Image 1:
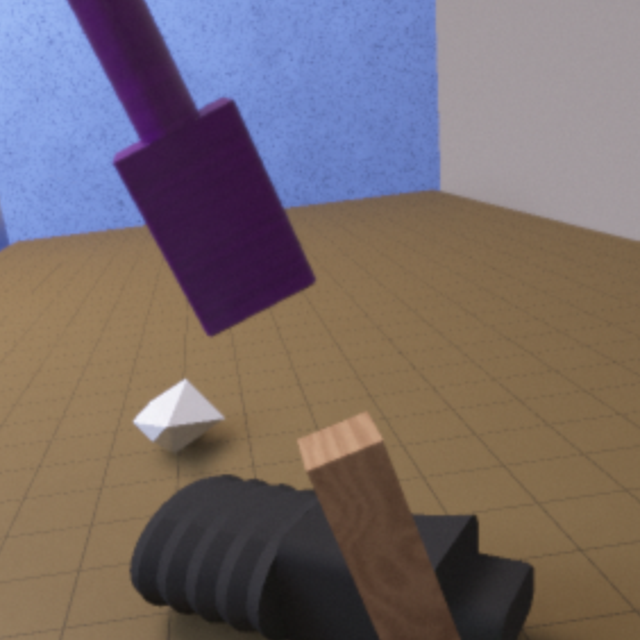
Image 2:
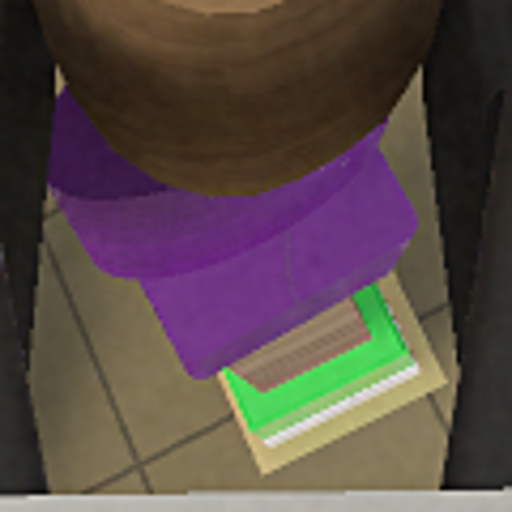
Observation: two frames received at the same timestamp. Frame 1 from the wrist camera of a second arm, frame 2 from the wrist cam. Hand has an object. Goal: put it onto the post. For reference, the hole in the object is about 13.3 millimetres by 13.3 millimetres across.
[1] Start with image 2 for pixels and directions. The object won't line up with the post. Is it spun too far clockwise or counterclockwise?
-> It's spun 4° too far counterclockwise.
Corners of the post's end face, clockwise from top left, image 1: (297, 439), (367, 411), (382, 440), (306, 471)
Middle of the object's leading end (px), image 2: (240, 219)
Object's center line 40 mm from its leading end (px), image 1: (108, 4)
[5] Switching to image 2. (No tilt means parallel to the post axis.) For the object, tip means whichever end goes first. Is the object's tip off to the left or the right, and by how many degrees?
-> The left, 5°
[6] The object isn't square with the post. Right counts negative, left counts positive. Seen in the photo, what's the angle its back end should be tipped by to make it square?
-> 5°
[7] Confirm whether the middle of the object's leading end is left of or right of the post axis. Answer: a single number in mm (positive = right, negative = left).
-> 3.1
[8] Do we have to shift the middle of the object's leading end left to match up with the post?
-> Yes
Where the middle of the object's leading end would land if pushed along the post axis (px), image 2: (272, 262)
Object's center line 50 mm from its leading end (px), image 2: (239, 115)
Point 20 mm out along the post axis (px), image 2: (206, 203)
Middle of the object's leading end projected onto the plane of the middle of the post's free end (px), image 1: (321, 452)
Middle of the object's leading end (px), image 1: (254, 296)
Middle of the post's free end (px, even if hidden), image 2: (233, 237)
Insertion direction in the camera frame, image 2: [0.11, 0.36, 0.93]
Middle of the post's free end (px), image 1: (338, 439)
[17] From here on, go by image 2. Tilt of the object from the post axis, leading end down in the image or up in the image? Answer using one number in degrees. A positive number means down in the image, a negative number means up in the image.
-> -1
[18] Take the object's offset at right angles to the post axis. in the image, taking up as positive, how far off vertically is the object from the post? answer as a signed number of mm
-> -1.9 mm
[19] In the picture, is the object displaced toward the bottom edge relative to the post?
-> Yes
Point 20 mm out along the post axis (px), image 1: (290, 325)
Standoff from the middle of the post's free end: 26.5 mm
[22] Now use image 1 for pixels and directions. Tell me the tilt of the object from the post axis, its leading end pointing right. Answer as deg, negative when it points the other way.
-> 3
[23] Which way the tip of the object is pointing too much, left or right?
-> It points too much to the right.
